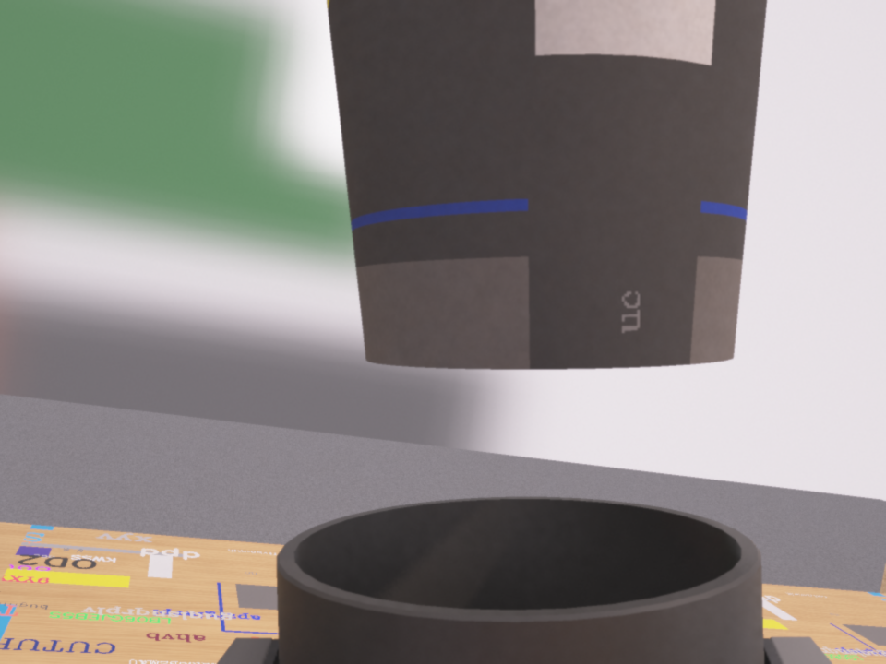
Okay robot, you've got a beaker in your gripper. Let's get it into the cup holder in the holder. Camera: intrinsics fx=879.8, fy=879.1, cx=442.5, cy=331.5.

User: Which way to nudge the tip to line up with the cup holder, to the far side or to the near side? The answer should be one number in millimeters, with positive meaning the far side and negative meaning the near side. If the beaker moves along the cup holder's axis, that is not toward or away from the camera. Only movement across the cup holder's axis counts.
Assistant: -13.0
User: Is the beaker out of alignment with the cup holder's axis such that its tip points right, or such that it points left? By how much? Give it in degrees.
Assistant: left, 1°
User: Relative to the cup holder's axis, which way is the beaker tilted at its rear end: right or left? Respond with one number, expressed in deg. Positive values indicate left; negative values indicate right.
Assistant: -1
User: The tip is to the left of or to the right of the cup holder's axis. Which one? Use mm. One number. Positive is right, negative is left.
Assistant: 5.0
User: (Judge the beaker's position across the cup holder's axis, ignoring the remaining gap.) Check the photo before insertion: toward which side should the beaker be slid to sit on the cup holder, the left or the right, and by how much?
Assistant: The left, 5.0 mm
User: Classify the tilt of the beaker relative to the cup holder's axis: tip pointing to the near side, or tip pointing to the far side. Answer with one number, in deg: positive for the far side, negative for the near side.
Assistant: 1
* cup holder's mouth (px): (513, 540)
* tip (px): (545, 356)
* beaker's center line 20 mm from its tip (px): (544, 214)
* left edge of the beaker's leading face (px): (369, 358)
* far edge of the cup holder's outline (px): (516, 498)
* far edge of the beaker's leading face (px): (542, 348)
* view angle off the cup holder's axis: 76°
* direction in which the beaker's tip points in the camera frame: [0.01, 1.00, 0.03]
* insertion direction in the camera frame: [0.03, 1.00, 0.00]
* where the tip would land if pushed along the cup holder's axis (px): (550, 518)
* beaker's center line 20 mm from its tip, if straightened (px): (541, 214)
